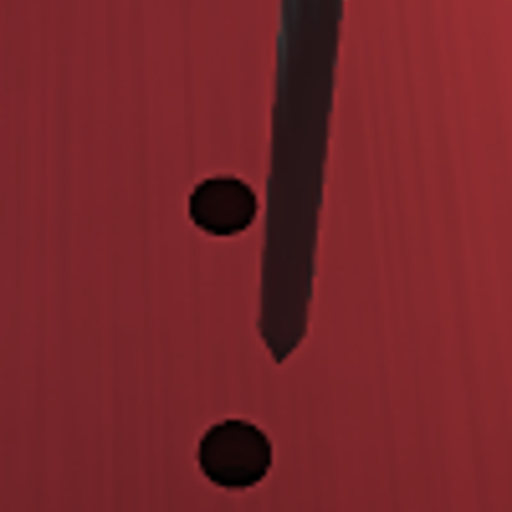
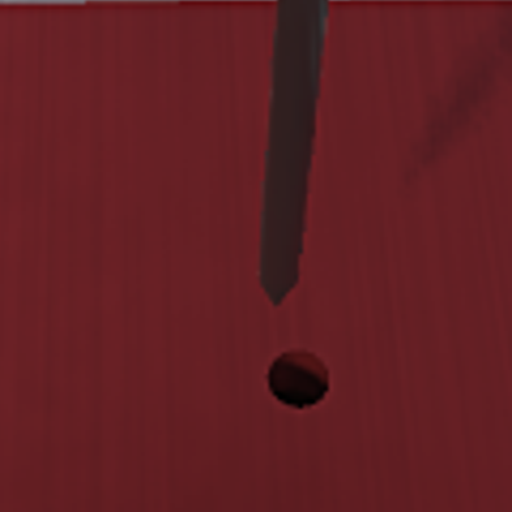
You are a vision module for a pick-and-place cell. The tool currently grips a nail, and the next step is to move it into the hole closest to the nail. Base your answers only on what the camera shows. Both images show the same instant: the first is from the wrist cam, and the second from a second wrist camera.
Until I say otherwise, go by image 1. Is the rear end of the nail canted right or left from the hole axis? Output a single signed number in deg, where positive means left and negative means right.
-1
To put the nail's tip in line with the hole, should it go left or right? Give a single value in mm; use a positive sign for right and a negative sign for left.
-3
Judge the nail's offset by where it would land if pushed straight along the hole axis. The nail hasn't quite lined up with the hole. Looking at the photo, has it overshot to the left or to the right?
It has overshot to the right.
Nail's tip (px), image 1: (279, 360)
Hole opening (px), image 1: (235, 454)
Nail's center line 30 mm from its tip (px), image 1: (302, 107)
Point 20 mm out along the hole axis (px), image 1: (237, 320)
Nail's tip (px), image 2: (275, 303)
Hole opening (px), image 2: (298, 378)
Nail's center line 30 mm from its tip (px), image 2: (294, 90)
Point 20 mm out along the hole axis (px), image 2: (317, 263)
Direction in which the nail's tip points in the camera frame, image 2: [-0.02, 0.60, 0.80]
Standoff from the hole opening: 14 mm
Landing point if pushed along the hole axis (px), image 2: (265, 381)
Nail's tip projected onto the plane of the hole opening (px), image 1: (274, 450)
